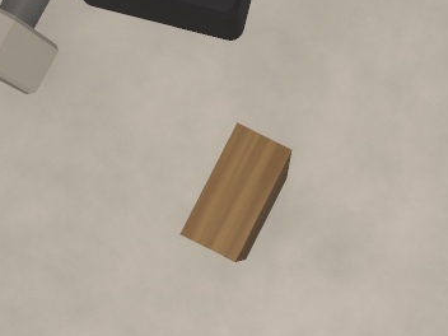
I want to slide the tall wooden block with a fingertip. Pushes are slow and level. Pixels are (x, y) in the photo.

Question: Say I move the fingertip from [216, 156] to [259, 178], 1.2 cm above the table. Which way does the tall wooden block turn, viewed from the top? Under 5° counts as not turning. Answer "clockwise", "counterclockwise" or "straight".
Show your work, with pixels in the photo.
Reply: In the photo, it goes mostly right.
The center of mass is at [242, 201]. Projected to the push's height, it's at [245, 207].
The push's line passes above the center of mass.
Pushing right, above the center of mass, turns it clockwise.
Answer: clockwise
